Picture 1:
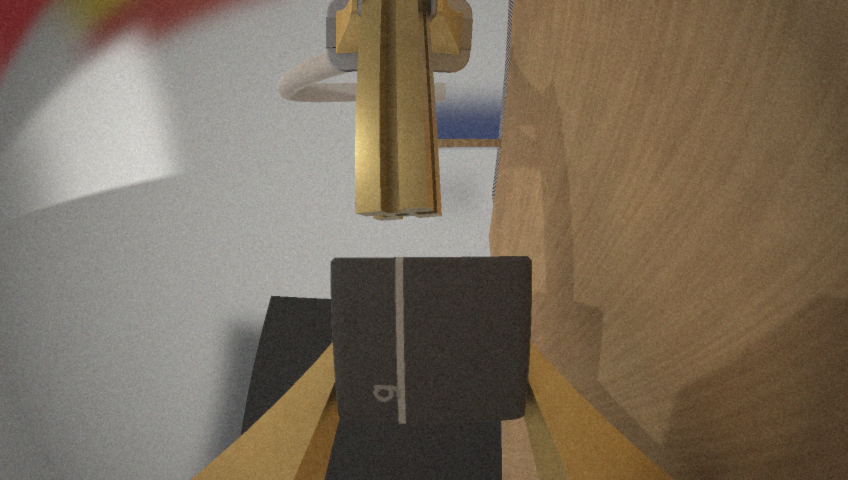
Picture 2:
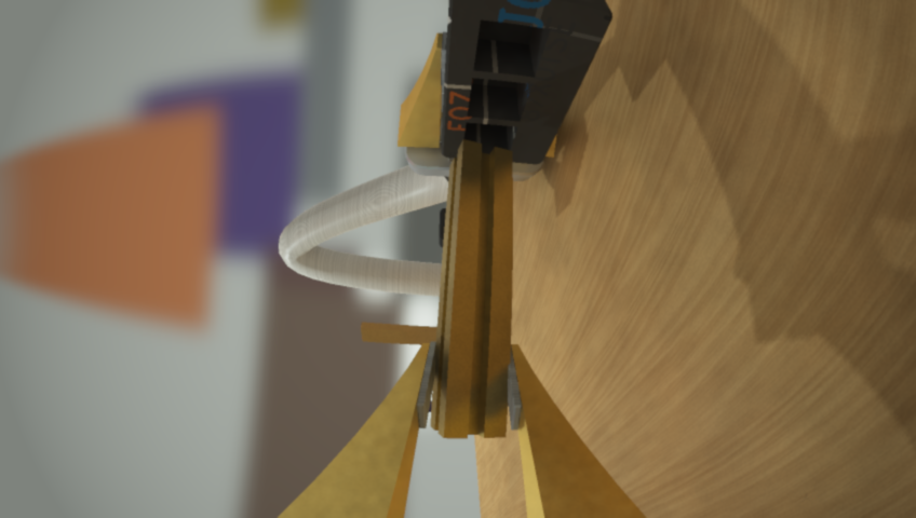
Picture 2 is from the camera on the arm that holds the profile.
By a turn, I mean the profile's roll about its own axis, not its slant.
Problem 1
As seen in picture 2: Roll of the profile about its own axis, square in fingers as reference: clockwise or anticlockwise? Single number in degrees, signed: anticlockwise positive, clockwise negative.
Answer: -17.9
